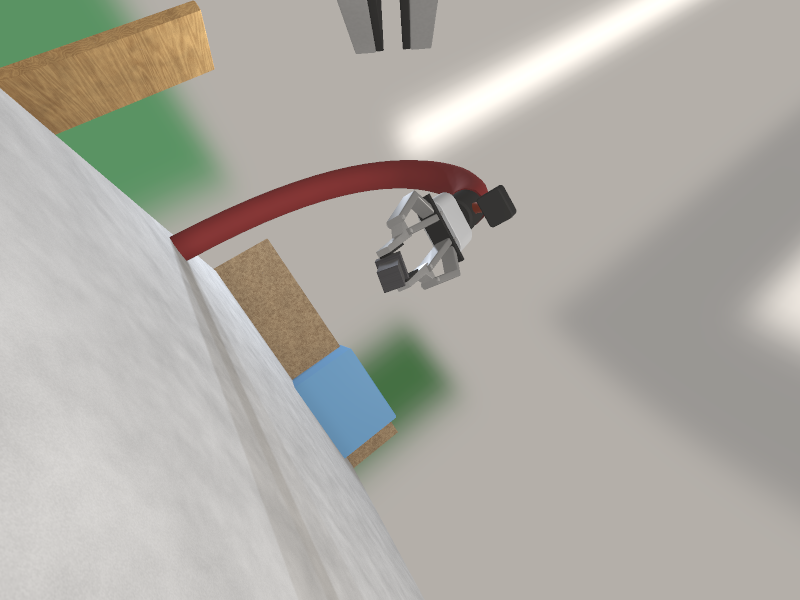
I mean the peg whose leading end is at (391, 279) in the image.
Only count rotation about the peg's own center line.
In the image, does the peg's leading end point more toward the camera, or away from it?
toward
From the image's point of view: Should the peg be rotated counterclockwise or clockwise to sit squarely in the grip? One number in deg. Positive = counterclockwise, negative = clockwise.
10
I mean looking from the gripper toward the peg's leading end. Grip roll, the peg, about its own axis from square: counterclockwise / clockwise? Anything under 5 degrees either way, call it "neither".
counterclockwise
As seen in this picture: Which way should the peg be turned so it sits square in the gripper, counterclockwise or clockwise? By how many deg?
counterclockwise, 10 degrees
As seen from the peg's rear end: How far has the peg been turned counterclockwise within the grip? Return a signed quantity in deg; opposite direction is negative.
10
